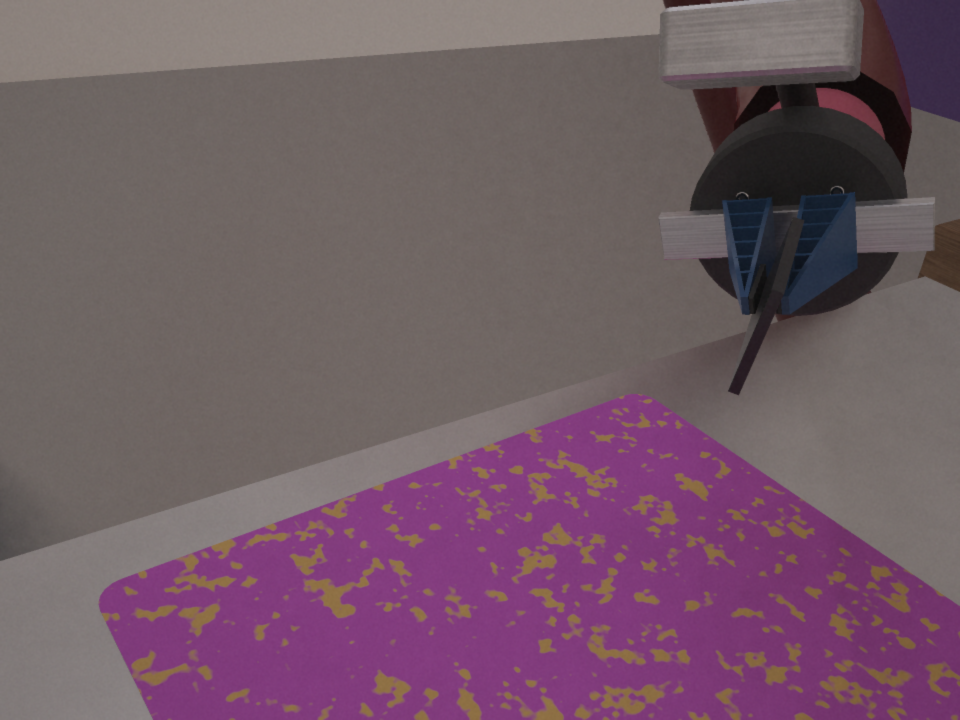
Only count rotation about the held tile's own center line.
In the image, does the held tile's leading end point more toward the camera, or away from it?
Toward

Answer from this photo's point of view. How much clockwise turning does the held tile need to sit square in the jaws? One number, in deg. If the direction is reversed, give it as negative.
-24

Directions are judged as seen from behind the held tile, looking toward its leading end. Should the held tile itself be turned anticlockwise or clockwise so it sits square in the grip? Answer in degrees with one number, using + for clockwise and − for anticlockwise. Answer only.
24

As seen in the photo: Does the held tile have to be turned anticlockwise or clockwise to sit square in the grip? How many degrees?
Anticlockwise, 24°
